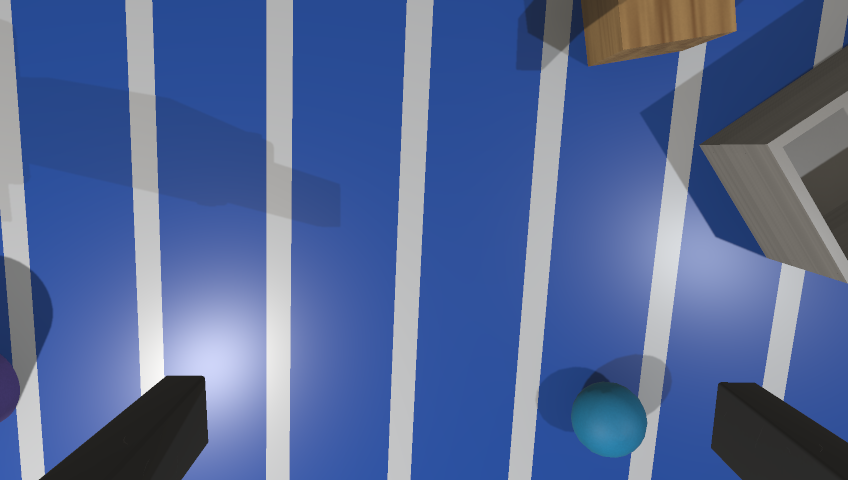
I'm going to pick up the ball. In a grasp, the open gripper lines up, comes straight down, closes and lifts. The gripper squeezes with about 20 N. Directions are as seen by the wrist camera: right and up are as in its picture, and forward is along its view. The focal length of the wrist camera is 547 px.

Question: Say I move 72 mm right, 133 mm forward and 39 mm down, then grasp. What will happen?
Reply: It's held firmly, and lifts cleanly.

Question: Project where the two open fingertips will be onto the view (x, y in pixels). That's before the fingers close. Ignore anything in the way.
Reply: (482, 405) and (716, 408)

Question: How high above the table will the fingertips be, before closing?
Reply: 11 mm

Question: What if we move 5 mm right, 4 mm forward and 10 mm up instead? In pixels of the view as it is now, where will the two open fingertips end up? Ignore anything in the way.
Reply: (235, 360) and (727, 366)
